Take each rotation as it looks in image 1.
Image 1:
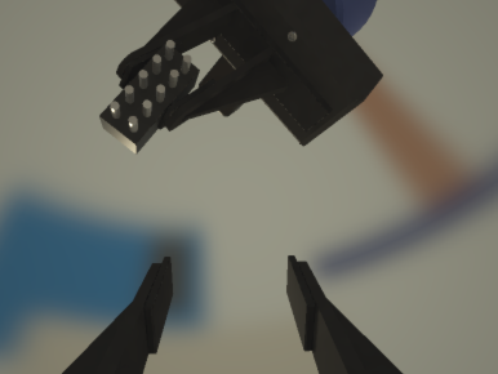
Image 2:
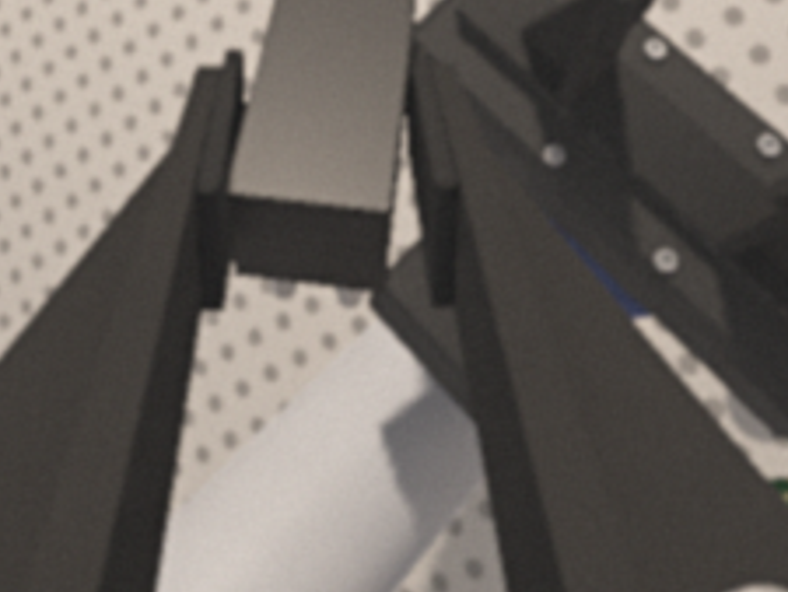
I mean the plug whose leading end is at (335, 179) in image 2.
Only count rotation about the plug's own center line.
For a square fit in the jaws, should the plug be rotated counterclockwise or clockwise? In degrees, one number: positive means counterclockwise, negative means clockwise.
-9

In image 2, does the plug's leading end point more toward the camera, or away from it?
Away
